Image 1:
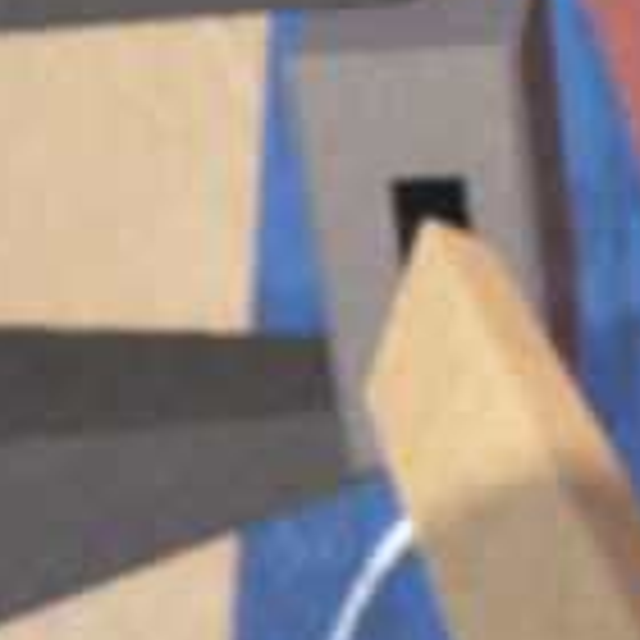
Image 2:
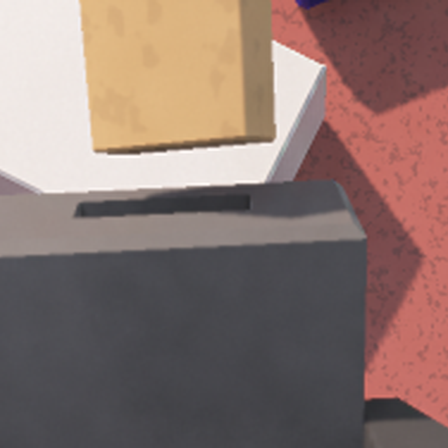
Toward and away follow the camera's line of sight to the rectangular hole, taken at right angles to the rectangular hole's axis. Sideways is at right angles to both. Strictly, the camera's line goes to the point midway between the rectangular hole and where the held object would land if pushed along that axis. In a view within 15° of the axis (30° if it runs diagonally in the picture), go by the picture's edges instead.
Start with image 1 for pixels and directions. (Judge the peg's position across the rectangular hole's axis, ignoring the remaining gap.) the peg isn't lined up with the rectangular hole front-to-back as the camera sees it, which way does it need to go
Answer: forward, toward the camera
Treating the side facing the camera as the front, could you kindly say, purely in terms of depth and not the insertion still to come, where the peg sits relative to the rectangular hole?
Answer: Behind it
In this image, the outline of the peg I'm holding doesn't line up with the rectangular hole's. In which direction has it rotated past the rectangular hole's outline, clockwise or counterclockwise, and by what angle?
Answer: Clockwise, 28.2°.
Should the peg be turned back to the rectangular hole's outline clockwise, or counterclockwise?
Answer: counterclockwise
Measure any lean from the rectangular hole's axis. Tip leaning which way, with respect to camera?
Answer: Away from the camera.
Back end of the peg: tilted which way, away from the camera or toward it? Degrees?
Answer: Toward the camera, 6.1°
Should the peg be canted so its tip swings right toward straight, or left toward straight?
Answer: Right
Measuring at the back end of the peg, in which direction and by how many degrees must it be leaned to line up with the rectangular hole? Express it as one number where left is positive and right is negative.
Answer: +12.4°
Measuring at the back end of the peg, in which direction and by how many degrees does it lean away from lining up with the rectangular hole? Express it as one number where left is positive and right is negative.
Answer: -12.4°
